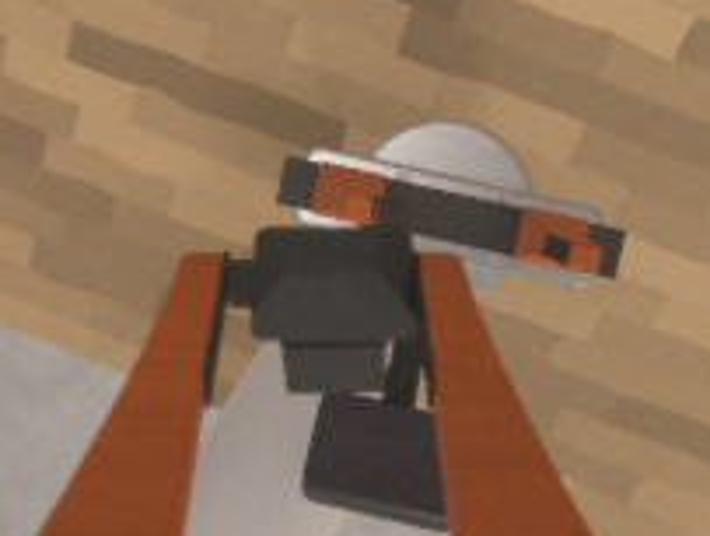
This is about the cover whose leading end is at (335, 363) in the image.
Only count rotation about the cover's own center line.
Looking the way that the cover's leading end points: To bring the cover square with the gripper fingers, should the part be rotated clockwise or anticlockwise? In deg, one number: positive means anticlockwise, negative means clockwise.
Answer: 0
